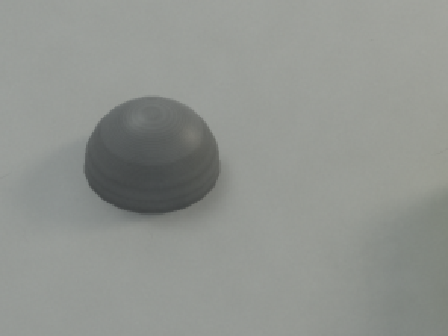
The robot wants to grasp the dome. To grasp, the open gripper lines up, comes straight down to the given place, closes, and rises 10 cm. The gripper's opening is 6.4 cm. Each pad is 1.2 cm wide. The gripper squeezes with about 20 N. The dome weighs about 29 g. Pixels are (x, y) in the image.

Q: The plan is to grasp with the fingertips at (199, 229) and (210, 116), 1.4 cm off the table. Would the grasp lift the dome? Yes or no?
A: No
